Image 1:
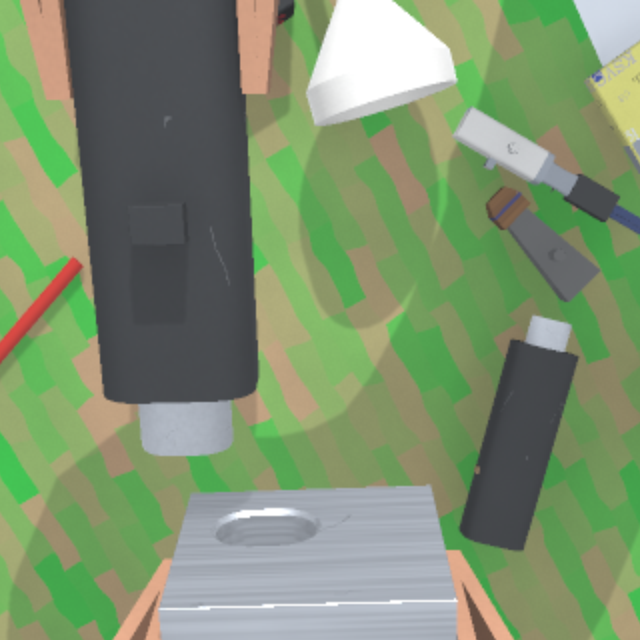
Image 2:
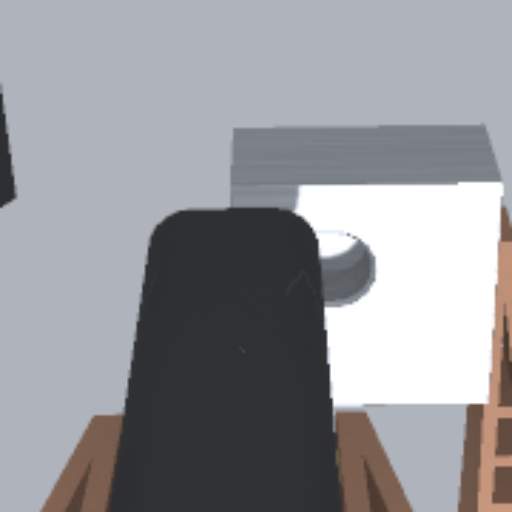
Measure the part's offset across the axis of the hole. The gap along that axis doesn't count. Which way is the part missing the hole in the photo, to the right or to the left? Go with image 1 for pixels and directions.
It's missing it to the left.
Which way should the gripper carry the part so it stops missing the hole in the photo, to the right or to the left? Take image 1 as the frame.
It should carry it to the right.
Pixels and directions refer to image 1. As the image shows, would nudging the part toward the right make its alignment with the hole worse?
No
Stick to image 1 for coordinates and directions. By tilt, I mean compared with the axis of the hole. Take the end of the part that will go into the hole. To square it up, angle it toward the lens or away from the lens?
Away from the lens
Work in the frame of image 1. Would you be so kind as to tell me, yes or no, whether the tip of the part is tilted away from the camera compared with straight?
No
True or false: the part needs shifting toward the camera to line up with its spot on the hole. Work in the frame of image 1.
True
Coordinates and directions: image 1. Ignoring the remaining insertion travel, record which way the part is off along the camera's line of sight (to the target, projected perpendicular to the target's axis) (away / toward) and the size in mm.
Away, 10.5 mm
